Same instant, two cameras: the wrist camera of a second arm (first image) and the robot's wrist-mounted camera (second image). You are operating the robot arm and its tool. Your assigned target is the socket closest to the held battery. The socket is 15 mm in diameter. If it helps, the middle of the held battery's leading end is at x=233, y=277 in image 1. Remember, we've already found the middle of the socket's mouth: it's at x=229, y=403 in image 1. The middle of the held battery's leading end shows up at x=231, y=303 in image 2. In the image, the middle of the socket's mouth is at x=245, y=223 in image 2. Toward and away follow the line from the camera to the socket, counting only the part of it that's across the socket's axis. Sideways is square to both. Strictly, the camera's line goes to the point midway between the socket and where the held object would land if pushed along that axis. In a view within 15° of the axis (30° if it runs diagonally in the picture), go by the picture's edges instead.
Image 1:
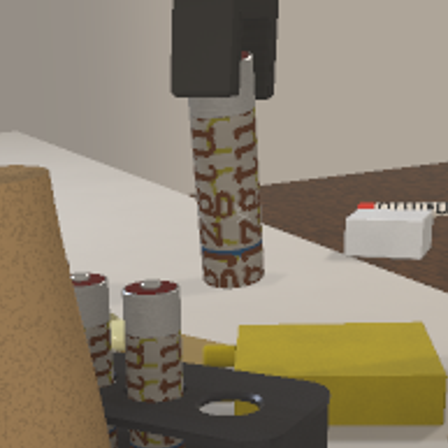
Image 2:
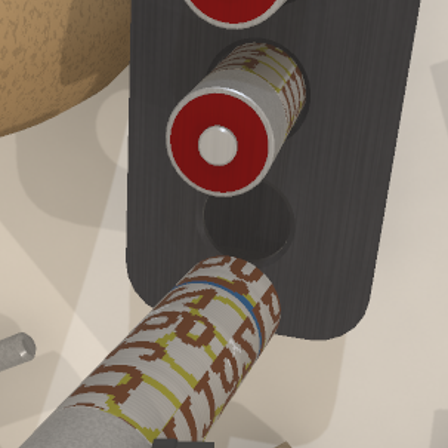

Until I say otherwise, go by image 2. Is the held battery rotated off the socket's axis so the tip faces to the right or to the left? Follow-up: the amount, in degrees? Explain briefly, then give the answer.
Tip at x=231, y=303
30 mm back along its center line: x=137, y=420
If it were straight, that would be at x=174, y=426
The difference has a component of 35.4 px to the left
At about 9.35 px/mm, that's 35.4 / 9.35 = 3.8 mm
Its rear end leans asin(3.8 / 30) = 7° that way, so its tip points to the right
=> 7° right
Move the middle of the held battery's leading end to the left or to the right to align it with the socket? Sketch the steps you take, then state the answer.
Tip at x=231, y=303, socket at x=245, y=223
Gap along the axis ≈ 30.3 mm
Pushed straight in, it lands at x=268, y=223
Its miss has a component of 20.9 px to the right
Scale that way ≈ 6.06 px/mm
Offset = 20.9 / 6.06 = 3.4 mm
=> left
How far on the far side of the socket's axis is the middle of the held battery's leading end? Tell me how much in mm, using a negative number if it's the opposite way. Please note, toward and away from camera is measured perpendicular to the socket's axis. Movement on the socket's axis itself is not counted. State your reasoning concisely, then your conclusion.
Image 2: tip at x=231, y=303, socket at x=245, y=223
Image 1: tip at x=233, y=277, socket at x=229, y=403
Let g be the gap along the axis, d the offset away from image 2's camera, and s the offset to the right in image 2
s ≈ 3.4 mm
In image 2 it looks 10.5 mm out along the axis: 0.4 g + 0.91 d - 0.03 s = 10.5
In image 1 it looks 29.6 mm out along the axis: 0.93 g - 0.27 d + 0.25 s = 29.6
Solving: g = 30.4 mm, d = -1.7 mm
=> -1.7
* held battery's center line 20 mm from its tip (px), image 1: x=228, y=195
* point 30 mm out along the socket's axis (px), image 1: x=228, y=283
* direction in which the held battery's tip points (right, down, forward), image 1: [0.14, 0.86, 0.49]
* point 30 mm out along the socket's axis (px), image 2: x=203, y=301
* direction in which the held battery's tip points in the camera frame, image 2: [0.30, -0.45, 0.84]
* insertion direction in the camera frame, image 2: [0.17, -0.47, 0.87]
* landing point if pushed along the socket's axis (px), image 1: x=234, y=397
